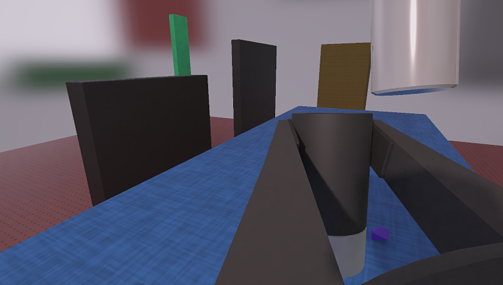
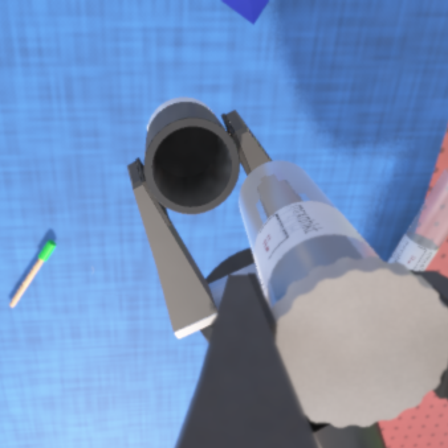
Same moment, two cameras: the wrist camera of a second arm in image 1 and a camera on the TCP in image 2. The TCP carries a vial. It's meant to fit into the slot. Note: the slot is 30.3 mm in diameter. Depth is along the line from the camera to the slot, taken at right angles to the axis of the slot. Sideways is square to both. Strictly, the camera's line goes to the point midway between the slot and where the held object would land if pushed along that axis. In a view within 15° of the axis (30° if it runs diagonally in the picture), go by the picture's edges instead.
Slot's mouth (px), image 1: (330, 113)
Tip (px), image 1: (411, 92)
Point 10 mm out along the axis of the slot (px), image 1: (331, 91)
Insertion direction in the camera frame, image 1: [0.00, 0.99, 0.12]
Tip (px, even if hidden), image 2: (276, 197)
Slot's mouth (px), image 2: (192, 168)
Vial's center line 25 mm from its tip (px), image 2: (286, 217)
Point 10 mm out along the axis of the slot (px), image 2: (193, 173)
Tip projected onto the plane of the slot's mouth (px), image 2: (272, 192)
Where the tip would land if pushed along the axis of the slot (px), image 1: (409, 113)
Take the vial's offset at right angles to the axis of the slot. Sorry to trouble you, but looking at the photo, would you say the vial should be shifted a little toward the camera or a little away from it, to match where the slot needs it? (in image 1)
away
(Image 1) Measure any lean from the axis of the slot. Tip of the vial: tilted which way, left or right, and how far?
3° to the right
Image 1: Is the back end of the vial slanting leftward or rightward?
It slants leftward.
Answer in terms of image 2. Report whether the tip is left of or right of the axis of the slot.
Right
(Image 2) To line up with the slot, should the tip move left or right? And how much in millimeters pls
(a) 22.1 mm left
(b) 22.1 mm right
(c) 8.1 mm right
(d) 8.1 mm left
a
